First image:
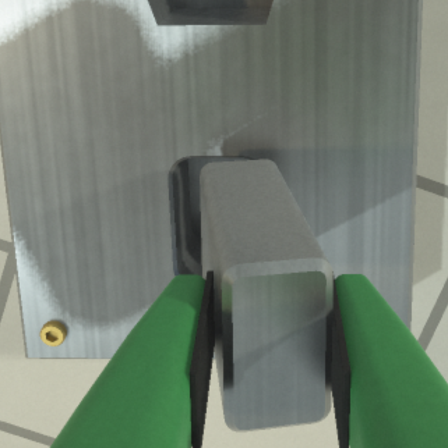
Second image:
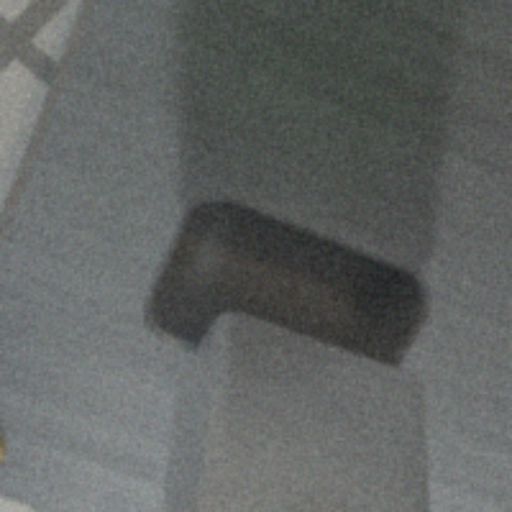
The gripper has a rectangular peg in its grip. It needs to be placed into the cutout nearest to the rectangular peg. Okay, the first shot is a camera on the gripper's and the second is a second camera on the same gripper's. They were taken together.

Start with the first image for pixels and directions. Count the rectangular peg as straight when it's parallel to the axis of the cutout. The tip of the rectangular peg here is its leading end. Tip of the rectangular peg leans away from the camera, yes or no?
Yes

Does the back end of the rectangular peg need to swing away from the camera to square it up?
Yes

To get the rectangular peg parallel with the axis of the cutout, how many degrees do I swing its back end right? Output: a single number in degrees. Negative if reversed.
-10.8

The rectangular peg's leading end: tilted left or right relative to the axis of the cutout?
Left

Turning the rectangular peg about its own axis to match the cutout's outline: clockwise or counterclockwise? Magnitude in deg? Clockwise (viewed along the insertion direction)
0.9 degrees counterclockwise

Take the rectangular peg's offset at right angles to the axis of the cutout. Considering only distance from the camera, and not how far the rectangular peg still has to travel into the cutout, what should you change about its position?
Move it farther from the camera

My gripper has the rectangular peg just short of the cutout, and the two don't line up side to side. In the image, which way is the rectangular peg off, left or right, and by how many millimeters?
Right, 3 mm

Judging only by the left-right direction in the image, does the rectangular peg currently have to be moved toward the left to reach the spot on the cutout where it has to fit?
Yes
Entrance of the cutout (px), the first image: [219, 224]
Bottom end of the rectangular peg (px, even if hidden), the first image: [239, 220]
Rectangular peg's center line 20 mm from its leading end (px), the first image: [259, 286]
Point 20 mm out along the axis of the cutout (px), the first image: [201, 297]
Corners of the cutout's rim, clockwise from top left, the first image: [170, 159], [263, 159], [265, 287], [177, 286]
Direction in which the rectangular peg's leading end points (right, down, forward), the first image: [-0.17, -0.19, 0.97]
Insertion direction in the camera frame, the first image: [0.03, -0.25, 0.97]
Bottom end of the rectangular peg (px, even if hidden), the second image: [301, 379]
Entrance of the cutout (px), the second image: [286, 308]
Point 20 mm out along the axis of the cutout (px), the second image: [286, 453]
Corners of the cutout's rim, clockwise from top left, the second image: [200, 193], [438, 288], [365, 412], [138, 327]
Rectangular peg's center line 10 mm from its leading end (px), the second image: [296, 473]
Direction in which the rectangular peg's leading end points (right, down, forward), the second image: [0.04, -0.71, 0.70]
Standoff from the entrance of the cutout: 4 mm
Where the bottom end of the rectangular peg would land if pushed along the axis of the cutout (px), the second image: [300, 351]
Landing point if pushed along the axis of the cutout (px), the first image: [241, 207]
